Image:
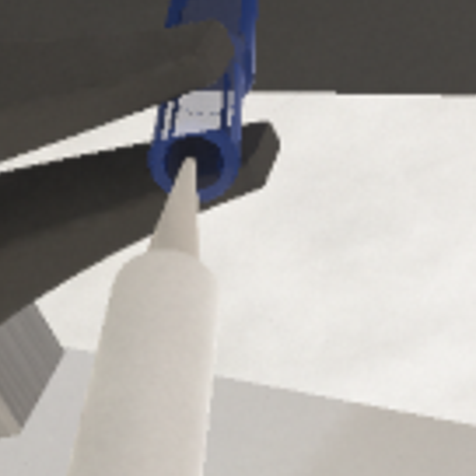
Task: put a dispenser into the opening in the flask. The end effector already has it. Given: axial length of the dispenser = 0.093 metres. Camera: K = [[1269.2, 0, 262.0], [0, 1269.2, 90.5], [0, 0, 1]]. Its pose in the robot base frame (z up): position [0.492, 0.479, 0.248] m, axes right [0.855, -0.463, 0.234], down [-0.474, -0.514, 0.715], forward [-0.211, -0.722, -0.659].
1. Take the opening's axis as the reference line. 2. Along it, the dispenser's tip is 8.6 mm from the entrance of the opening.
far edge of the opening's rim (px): x=190, y=190
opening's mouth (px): x=193, y=163
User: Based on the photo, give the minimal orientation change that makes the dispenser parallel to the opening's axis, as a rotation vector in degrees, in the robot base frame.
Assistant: [-2, 2, -1]
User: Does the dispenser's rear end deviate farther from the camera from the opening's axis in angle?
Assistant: yes
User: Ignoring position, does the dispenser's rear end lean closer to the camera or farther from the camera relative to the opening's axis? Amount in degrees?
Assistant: 3° farther
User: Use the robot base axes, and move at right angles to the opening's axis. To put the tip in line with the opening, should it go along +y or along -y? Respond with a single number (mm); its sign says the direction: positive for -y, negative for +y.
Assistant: 3.3
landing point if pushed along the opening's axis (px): x=193, y=134
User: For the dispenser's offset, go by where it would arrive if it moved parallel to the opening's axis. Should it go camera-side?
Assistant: No.
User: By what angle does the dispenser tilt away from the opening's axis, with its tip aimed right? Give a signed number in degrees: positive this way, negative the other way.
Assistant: 1
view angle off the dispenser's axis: 30°
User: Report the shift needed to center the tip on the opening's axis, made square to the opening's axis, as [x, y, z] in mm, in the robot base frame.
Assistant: [-2.3, -3.3, 1.7]
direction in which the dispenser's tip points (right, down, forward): [0.03, -0.44, 0.90]
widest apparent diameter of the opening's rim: 61 px
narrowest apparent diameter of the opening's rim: 54 px
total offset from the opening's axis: 4.3 mm
